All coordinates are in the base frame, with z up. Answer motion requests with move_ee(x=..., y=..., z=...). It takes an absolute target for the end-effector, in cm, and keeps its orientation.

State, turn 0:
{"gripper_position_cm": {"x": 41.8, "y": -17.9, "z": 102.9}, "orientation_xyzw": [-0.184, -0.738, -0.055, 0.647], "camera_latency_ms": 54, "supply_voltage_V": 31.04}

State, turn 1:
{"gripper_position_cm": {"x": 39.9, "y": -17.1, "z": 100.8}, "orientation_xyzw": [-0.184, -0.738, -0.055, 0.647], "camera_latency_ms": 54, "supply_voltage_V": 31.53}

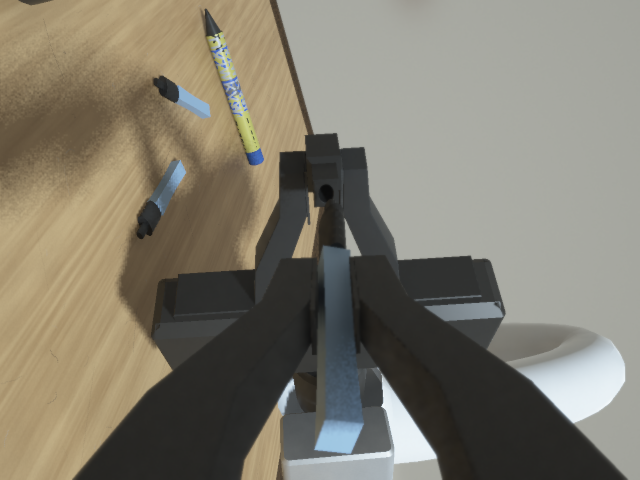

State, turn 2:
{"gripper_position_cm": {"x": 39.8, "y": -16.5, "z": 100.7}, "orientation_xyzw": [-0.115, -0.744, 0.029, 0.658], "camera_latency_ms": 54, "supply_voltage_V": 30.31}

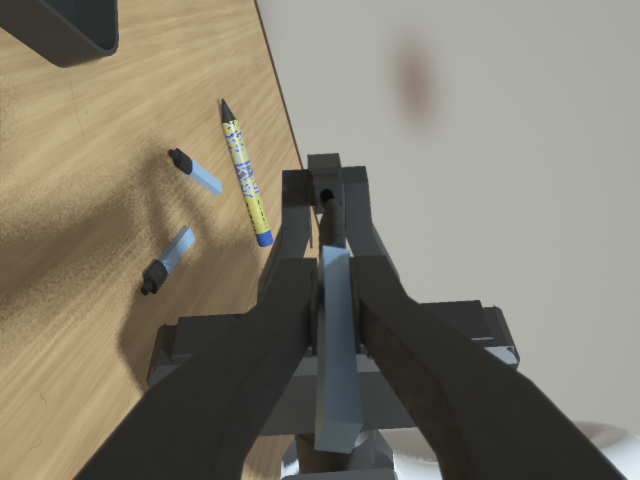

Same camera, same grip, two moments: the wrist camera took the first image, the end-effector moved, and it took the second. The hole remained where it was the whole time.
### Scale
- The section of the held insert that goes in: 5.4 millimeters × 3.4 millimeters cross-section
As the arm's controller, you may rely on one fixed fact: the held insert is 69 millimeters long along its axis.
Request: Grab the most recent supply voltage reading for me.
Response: 30.31 V

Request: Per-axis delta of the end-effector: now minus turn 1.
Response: {"x": -0.1, "y": 0.6, "z": -0.1}
